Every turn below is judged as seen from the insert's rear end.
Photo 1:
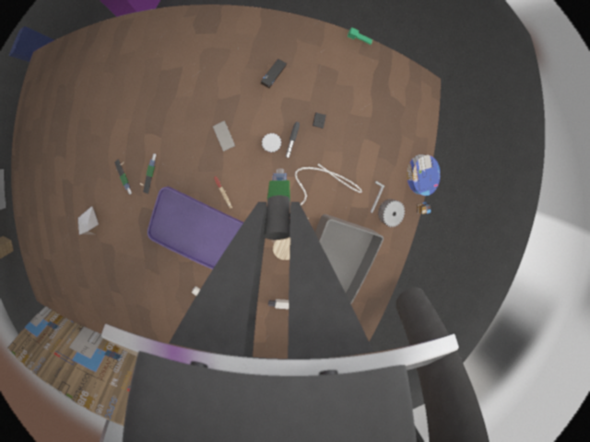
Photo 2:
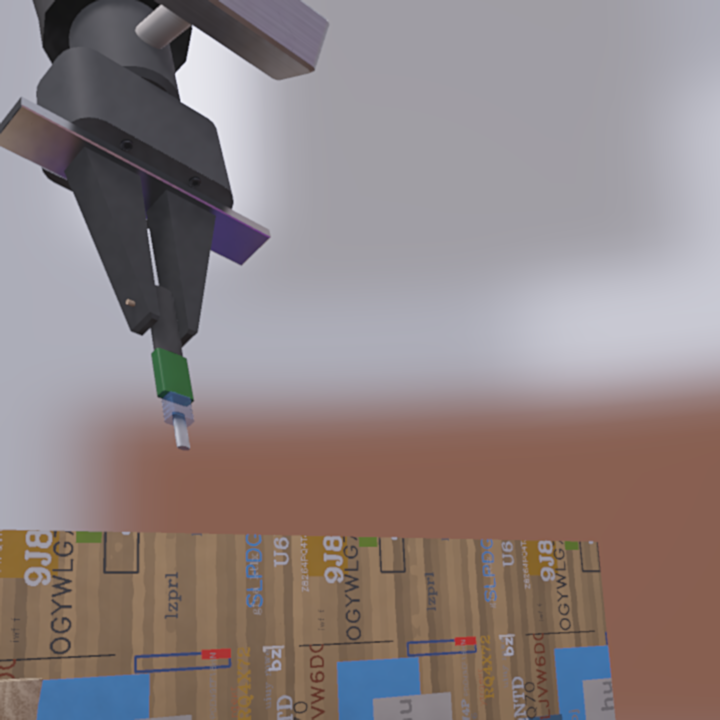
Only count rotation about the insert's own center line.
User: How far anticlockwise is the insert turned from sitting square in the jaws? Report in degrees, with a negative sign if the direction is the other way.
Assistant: 0
